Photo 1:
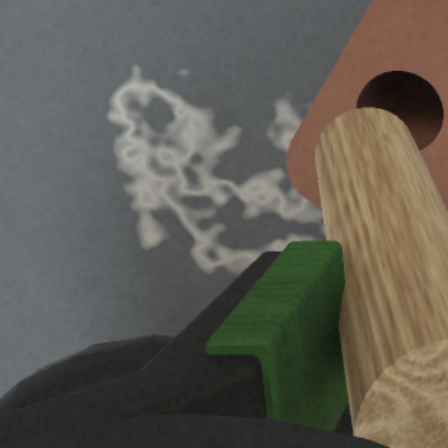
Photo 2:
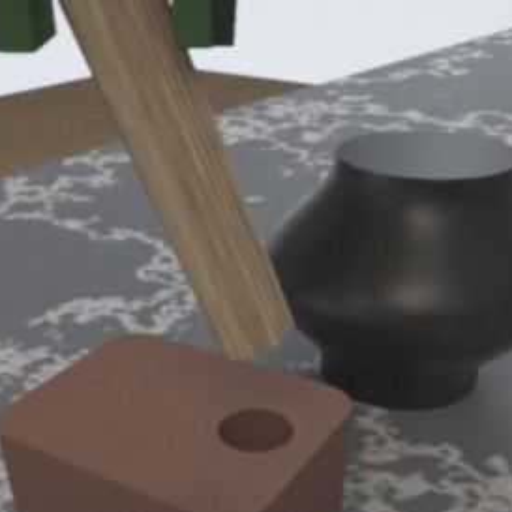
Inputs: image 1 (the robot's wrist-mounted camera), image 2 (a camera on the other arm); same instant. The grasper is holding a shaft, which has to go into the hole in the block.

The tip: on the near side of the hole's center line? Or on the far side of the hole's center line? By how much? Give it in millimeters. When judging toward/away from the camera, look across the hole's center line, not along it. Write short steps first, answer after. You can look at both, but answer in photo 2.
Photo 2: tip at (256,336), hole at (255,429)
Photo 1: tip at (365,153), hole at (399,112)
Let g be the gap along the axis, d the offset away from photo 2's camera, and s the offset to the right in photo 2
s ≈ 0.1 mm
In photo 2 it looks 21.1 mm out along the axis: 0.82 g + 0.57 d = 21.1
In photo 1 it looks -0.1 mm across the axis (right is positive): 0.62 d - 0.79 s = -0.1
Solving: g = 25.8 mm, d = 0.0 mm
=> 0.0 mm
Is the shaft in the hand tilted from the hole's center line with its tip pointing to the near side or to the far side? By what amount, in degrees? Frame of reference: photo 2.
Far side, 1°
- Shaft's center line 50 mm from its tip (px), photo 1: (400,267)
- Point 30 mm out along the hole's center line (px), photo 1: (359,162)
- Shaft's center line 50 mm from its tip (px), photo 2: (163,117)
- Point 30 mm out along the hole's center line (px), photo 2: (256,318)
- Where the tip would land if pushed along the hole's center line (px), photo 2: (255,429)
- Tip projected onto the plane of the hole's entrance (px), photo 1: (399,112)
